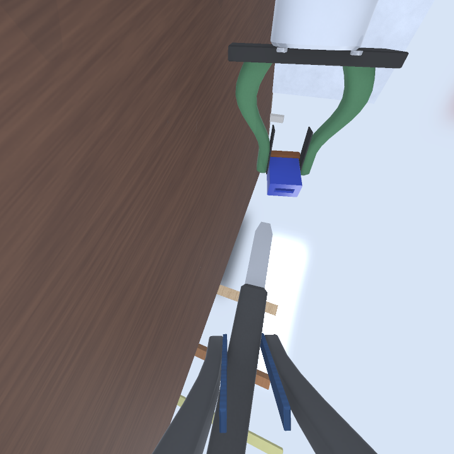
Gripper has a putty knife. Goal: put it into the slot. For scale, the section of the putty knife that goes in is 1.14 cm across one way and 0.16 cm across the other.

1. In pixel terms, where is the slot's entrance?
[284, 190]

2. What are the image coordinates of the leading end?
[265, 222]

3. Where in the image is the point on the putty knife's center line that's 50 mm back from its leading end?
[252, 298]

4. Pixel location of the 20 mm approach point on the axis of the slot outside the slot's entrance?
[285, 213]

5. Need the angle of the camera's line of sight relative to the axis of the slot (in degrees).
50°

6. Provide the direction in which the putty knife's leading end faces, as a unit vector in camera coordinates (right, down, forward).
[0.23, -0.85, 0.47]

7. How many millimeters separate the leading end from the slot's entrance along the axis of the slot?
25.7 mm

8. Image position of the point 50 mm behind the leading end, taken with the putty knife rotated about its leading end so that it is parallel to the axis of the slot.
[266, 300]

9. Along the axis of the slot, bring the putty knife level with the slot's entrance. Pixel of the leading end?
[265, 193]

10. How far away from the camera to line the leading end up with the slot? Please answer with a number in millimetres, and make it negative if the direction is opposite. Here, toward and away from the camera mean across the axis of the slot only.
-1.2

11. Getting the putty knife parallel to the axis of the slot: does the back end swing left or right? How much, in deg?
Right, 9°
